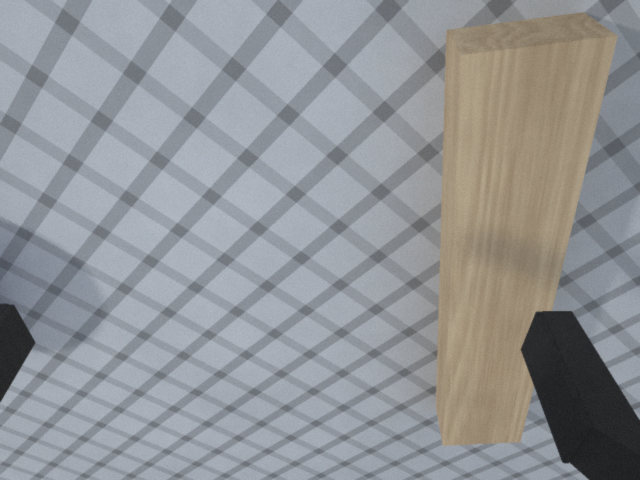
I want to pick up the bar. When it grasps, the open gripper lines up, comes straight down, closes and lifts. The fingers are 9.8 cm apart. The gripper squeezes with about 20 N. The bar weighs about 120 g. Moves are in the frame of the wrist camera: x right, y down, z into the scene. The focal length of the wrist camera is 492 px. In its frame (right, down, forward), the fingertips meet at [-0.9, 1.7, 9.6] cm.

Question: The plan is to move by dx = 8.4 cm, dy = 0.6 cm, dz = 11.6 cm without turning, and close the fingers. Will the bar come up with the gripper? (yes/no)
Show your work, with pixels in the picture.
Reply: Open fingertips: [380, 291] and [609, 294]
Their height above the table: 1.1 cm
Way in: clear.
The fingers overlap it by 1.2 cm from their tips.
Width at the pads: 4.2 cm
Once gripped, the pads press on it about 5° from head-on.
Weight: about 120 g
Center of mass: [493, 290], 0.3 cm horizontally from the middle of where it's gripped
The pads can hold that.
Answer: yes

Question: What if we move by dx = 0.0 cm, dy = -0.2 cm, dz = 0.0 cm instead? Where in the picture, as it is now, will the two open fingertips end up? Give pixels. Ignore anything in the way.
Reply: [26, 315] and [527, 322]

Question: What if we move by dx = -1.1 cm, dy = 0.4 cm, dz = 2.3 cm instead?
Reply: [37, 323] and [440, 328]

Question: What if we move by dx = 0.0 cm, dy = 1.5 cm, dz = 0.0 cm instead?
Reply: [26, 397] and [527, 405]

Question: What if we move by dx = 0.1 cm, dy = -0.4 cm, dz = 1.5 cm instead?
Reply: [68, 293] and [500, 299]

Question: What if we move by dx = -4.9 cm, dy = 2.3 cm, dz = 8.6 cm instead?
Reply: [33, 346] and [297, 350]
